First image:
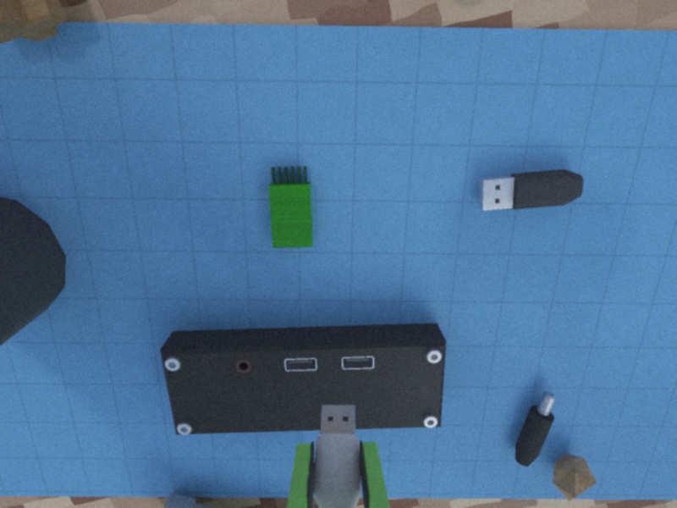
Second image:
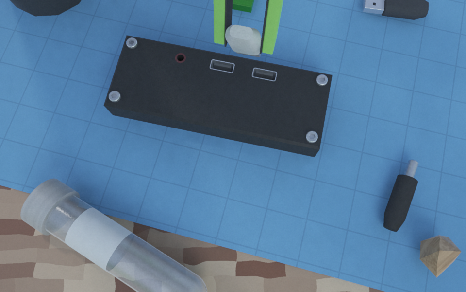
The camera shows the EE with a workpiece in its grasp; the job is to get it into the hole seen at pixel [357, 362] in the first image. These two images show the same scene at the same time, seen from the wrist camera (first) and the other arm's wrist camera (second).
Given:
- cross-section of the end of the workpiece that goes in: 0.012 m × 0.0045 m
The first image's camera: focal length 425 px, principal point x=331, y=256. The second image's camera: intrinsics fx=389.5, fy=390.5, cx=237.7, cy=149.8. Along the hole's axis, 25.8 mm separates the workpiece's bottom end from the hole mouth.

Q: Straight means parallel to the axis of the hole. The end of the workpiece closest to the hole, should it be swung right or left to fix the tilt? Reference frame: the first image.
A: It should be swung left.
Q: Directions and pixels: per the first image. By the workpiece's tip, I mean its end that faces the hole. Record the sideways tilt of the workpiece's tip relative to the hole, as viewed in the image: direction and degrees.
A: Right, 3°
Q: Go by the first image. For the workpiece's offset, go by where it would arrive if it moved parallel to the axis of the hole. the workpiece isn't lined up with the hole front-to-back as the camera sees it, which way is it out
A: back, away from the camera
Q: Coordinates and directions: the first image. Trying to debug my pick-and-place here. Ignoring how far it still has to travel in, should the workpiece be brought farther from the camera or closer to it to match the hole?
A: Closer
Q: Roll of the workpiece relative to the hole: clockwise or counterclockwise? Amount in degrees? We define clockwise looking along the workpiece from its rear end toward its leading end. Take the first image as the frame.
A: Clockwise, 1°
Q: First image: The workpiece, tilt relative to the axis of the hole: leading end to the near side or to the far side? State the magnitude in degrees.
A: Near side, 18°
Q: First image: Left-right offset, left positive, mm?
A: 8.8 mm
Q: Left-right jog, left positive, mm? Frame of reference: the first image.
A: -8.8 mm
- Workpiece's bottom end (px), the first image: x=338, y=408
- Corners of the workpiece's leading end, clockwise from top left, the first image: x=321, y=404, x=354, y=404, x=354, y=411, x=322, y=411
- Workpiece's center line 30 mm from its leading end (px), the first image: x=337, y=495
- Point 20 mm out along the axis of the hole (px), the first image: x=361, y=393
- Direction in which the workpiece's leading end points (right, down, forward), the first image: [0.03, -0.61, 0.79]
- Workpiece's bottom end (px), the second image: x=249, y=50
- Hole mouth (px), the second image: x=264, y=74
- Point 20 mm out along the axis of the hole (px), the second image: x=266, y=56
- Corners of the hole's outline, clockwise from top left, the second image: x=254, y=68, x=276, y=72, x=274, y=80, x=252, y=76
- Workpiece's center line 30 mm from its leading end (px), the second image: x=242, y=35
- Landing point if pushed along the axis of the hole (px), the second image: x=248, y=74
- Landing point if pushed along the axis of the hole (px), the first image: x=337, y=367
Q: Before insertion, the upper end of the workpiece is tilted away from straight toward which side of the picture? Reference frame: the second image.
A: Left
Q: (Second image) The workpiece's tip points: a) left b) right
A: b
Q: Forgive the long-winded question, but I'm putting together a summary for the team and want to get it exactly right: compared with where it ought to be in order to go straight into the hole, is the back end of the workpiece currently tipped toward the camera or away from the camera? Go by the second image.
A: Toward
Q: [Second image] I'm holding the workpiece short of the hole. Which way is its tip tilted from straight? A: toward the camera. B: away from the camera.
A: B
